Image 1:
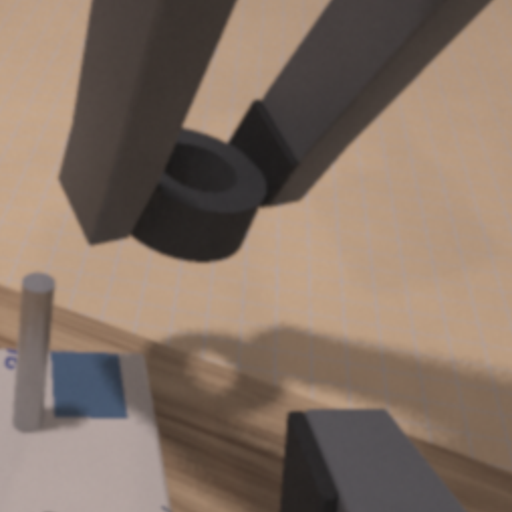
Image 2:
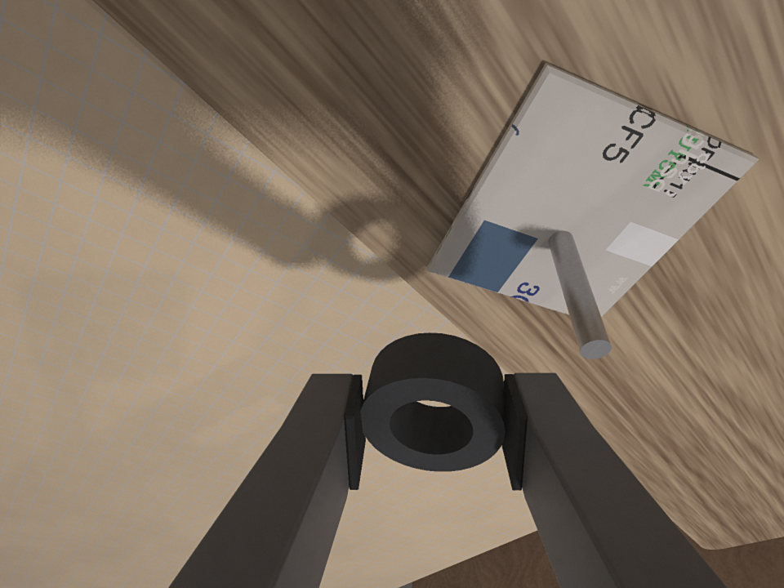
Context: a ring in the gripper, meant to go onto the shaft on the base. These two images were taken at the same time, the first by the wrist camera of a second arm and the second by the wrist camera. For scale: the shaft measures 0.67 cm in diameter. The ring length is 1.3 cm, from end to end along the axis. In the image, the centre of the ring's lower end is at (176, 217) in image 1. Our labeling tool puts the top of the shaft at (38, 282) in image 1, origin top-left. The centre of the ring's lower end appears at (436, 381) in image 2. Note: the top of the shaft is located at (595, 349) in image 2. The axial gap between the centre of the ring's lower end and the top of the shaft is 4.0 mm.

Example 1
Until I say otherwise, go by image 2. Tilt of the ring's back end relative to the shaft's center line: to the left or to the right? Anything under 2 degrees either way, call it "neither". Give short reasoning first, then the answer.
Leading end at (436, 381)
10 mm back along its center line: (432, 416)
If it were straight, that would be at (437, 420)
The difference has a component of 4.0 px to the left
At about 4.65 px/mm, that's 4.0 / 4.65 = 0.9 mm
Its back end leans asin(0.9 / 10) = 5° that way, so its leading end points to the right
Final answer: Left

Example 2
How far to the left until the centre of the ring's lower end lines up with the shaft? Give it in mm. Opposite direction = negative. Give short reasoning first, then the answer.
Leading end at (436, 381), shaft at (595, 349)
Gap along the axis ≈ 4.0 mm
Pushed straight on, it lands at (435, 367)
Its miss has a component of 160.5 px to the left
Scale that way ≈ 4.49 px/mm
Offset = 160.5 / 4.49 = 35.7 mm
Final answer: -35.7

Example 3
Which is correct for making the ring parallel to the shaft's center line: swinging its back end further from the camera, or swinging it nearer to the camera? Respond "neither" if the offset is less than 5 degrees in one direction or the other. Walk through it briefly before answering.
Leading end at (436, 381)
10 mm back along its center line: (432, 416)
If it were straight, that would be at (437, 420)
The difference has a component of 4.0 px nearer to the camera
At about 2.66 px/mm, that's 4.0 / 2.66 = 1.5 mm
Its back end leans asin(1.5 / 10) = 9° that way, so its leading end points further from the camera
Final answer: Further

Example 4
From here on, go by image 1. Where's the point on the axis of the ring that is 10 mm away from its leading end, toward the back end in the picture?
(191, 179)

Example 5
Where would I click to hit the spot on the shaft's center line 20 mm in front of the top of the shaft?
(45, 196)

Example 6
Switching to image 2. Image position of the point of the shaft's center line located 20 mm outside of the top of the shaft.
(621, 430)

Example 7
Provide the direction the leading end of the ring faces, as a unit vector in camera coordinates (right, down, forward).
[0.14, -0.60, 0.79]

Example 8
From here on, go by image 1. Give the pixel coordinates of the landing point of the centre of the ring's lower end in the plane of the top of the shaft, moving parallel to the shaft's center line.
(174, 233)

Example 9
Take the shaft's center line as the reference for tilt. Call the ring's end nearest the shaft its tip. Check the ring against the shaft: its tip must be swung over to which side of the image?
Right

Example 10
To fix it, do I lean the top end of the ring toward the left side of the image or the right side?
Left side

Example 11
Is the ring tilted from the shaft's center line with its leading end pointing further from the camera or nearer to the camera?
Further

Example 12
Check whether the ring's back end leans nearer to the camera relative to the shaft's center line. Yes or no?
Yes
